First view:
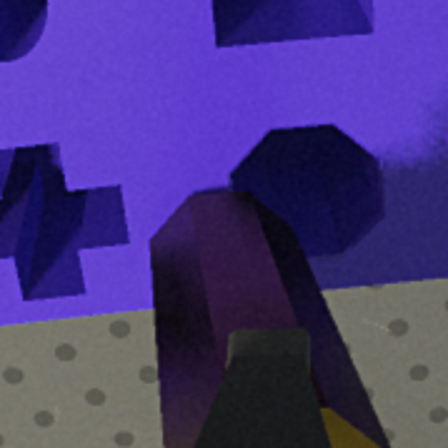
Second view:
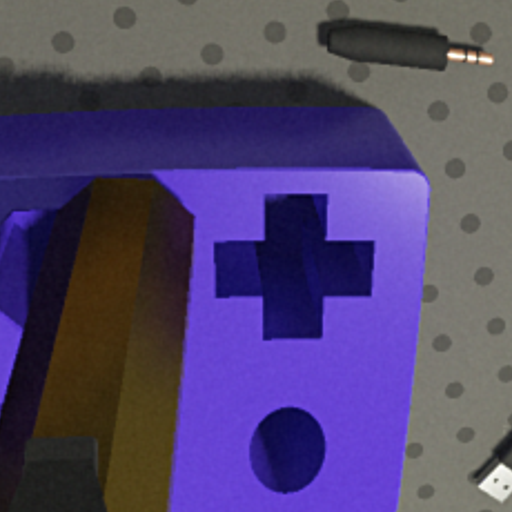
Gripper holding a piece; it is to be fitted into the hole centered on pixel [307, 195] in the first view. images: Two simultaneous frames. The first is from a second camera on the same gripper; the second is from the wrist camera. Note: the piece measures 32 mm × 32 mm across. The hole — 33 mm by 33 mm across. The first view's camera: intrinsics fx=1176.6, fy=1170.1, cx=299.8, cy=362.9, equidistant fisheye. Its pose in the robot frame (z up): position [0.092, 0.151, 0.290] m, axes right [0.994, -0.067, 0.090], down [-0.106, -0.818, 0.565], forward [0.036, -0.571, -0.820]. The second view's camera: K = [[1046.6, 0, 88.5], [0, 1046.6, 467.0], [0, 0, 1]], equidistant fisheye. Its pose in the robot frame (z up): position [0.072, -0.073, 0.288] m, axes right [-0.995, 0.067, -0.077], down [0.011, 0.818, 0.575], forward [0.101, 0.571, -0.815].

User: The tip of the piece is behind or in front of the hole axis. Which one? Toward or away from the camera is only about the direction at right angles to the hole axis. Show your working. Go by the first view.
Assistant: The first view: leading end at (222, 261), hole at (307, 195)
The second view: leading end at (126, 237), hole at (47, 273)
Let g be the gap along the axis, d the offset away from the first view's camera, and s the offset to the right in the first view
s ≈ -20.6 mm
In the first view it looks 10.6 mm out along the axis: 0.45 g + 0.89 d + 0.08 s = 10.6
In the second view it looks -13.1 mm out along the axis: 0.43 g - 0.84 d + 0.32 s = -13.1
Solving: g = 5.9 mm, d = 10.8 mm
So: Behind
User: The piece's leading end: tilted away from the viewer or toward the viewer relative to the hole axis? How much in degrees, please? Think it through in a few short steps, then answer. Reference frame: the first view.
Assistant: If it were straight, the piece would be seen about 30° from end-on
It's seen about 19° from end-on
Its rear end leans 30 - 19 = 11° toward the viewer, so its leading end points away from the viewer
So: Away, 11°
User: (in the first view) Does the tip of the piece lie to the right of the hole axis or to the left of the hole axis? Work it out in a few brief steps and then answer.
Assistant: Leading end at (222, 261), hole at (307, 195)
Gap along the axis ≈ 5.8 mm
Pushed straight in, it lands at (222, 249)
Its miss has a component of 91.6 px to the left
Scale that way ≈ 4.44 px/mm
Offset = 91.6 / 4.44 = 20.6 mm
So: Left
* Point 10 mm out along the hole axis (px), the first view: (311, 215)
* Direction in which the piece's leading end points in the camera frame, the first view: [-0.14, -0.40, 0.90]
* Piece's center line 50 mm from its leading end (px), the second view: (101, 374)
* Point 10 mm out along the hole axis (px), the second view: (42, 291)
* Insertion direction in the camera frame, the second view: [0.08, -0.57, 0.81]
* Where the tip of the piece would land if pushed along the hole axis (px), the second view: (127, 228)
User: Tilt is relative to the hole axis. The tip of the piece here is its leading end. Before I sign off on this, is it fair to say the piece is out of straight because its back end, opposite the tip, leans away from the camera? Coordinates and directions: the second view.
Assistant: Yes
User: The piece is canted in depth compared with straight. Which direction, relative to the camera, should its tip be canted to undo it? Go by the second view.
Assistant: Away from the camera
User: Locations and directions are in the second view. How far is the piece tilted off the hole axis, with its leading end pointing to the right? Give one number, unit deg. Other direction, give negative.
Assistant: 1
